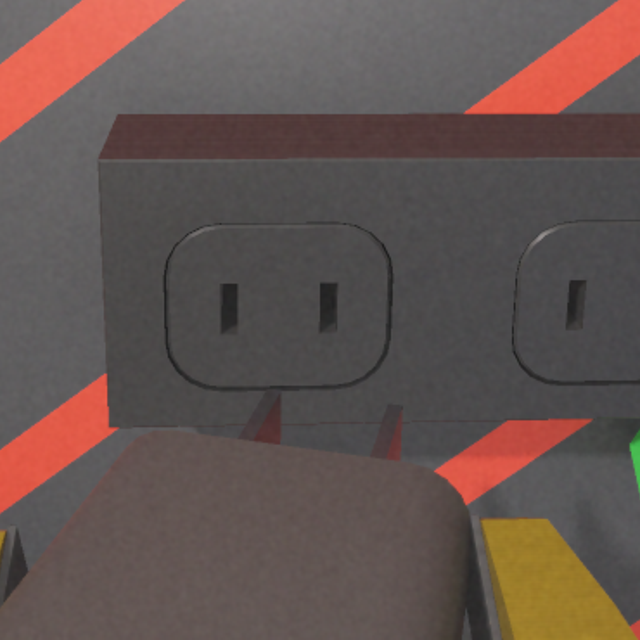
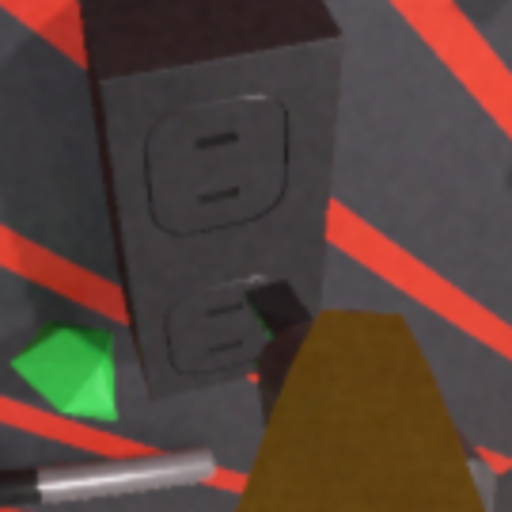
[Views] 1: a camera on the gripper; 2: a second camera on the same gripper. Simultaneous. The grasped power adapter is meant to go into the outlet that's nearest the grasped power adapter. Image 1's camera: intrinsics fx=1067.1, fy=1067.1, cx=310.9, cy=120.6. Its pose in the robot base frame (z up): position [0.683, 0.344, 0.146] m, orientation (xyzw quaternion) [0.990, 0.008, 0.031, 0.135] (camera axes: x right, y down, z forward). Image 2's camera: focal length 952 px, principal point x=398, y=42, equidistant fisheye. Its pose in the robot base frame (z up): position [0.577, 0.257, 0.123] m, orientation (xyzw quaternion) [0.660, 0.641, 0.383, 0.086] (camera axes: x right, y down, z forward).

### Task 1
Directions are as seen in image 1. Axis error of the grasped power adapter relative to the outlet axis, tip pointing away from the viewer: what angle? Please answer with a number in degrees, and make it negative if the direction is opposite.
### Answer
+5
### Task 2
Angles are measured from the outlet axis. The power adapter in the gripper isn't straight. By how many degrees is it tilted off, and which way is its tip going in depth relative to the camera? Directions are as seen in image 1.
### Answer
5°, tip away from the camera
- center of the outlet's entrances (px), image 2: x=218, y=169
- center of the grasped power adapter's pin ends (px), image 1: x=334, y=423
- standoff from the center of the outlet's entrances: 27 mm
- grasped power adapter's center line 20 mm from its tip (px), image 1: x=286, y=534
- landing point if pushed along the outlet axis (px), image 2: x=217, y=190
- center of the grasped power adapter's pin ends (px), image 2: x=269, y=322
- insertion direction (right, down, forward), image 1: [-0.06, -0.27, 0.96]
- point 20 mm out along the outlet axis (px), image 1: x=284, y=388
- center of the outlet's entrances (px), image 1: x=278, y=308
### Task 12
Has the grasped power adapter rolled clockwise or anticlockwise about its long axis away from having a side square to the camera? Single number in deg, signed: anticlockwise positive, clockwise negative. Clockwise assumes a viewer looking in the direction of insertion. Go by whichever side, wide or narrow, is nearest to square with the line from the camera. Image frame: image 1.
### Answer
+20
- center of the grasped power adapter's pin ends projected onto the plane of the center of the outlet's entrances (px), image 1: x=317, y=309
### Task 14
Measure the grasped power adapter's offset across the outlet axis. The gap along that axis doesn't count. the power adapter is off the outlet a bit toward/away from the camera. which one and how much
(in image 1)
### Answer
away, 1 mm
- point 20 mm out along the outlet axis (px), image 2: x=255, y=265
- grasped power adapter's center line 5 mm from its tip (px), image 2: x=281, y=342
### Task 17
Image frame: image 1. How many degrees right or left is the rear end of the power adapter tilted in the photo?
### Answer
16° left.
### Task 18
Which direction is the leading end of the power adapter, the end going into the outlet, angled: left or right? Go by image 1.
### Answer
right
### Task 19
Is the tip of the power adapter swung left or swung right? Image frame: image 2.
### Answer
It's swung left.
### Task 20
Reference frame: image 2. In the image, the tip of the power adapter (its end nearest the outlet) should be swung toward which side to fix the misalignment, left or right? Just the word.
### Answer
right
